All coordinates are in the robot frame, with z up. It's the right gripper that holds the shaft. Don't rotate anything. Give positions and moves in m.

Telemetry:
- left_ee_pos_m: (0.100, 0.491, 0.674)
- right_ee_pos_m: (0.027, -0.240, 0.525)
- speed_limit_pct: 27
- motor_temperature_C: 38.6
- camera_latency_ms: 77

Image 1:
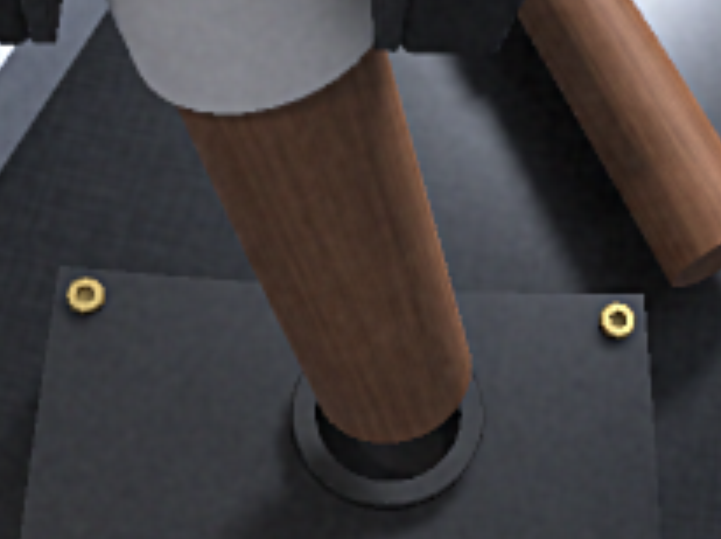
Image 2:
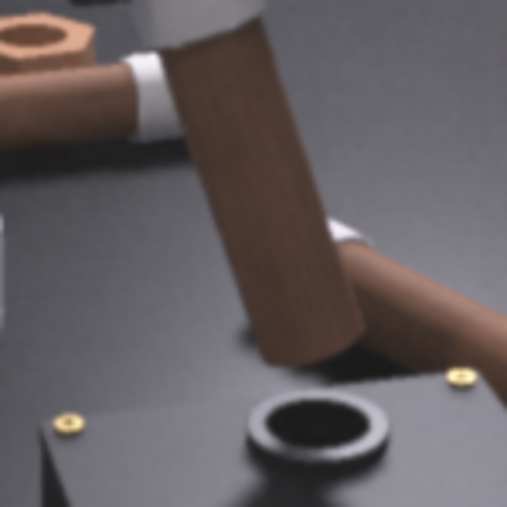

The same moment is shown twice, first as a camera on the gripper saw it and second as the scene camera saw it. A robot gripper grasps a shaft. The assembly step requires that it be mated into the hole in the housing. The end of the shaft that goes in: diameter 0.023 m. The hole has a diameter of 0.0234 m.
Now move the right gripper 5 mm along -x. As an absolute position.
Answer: (0.022, -0.240, 0.525)
